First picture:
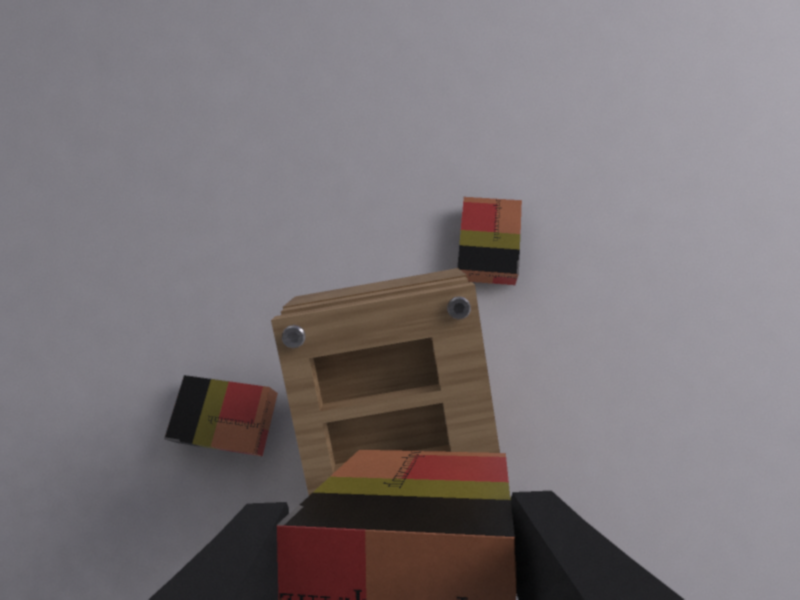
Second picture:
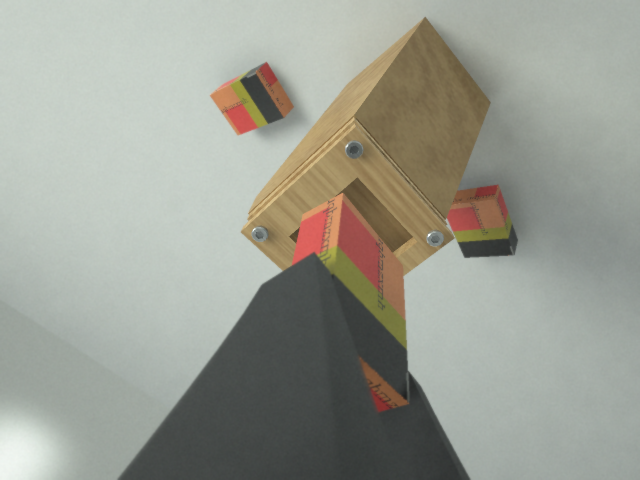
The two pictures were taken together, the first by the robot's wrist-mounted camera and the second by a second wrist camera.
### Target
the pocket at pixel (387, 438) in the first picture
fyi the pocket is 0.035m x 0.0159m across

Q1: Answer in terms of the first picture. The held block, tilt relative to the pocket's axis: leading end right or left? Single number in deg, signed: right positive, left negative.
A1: 10
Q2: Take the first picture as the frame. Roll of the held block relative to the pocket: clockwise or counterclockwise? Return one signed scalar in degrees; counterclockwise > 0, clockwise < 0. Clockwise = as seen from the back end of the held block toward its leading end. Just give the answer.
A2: -8
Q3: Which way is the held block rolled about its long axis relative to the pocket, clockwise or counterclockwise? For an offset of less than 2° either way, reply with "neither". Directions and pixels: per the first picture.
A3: Clockwise
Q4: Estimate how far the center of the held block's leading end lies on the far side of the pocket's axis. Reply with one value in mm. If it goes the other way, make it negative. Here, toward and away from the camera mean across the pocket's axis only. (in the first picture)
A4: -2
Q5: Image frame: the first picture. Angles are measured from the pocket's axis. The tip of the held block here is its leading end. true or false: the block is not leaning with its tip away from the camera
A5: false
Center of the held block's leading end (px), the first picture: [431, 483]
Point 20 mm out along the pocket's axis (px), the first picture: [387, 472]
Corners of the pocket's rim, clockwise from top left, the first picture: [322, 423], [443, 402], [451, 453], [333, 474]
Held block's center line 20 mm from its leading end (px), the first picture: [419, 514]
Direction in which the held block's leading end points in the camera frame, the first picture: [0.18, 0.05, 0.98]
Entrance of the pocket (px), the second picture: [372, 223]
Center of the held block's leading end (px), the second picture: [354, 240]
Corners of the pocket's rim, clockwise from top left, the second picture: [325, 204], [357, 177], [417, 241], [385, 266]
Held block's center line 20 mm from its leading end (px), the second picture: [351, 287]
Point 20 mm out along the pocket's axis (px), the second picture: [375, 246]
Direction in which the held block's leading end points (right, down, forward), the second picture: [0.10, -0.66, 0.75]
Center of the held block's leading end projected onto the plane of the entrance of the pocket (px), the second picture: [352, 205]
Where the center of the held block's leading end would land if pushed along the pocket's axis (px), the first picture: [423, 430]
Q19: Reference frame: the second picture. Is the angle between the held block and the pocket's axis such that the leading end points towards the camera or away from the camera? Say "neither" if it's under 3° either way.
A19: Towards
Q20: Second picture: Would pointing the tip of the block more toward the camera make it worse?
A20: Yes
